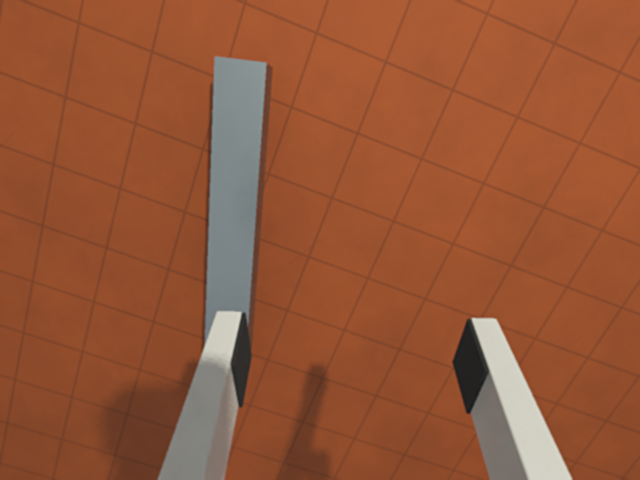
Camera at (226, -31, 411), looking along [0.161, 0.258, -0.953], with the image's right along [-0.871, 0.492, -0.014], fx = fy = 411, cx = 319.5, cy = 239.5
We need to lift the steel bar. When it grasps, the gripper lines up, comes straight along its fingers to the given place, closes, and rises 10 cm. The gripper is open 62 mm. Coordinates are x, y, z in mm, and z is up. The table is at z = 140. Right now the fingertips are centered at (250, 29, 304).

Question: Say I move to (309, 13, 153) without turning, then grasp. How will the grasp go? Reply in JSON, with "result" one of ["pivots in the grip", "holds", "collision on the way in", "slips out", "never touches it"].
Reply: {"result": "holds"}

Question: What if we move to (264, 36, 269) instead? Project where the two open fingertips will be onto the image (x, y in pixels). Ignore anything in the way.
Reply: (245, 317) and (405, 322)

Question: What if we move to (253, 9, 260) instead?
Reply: (234, 239) and (394, 244)

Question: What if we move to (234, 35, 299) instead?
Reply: (306, 319) and (510, 324)

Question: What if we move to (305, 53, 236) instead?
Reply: (205, 347) and (331, 350)

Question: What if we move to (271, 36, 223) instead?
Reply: (249, 278) and (374, 281)

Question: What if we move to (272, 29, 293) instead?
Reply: (199, 345) and (387, 350)

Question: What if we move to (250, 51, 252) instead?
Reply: (298, 311) and (442, 314)

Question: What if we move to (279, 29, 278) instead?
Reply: (195, 331) and (364, 336)
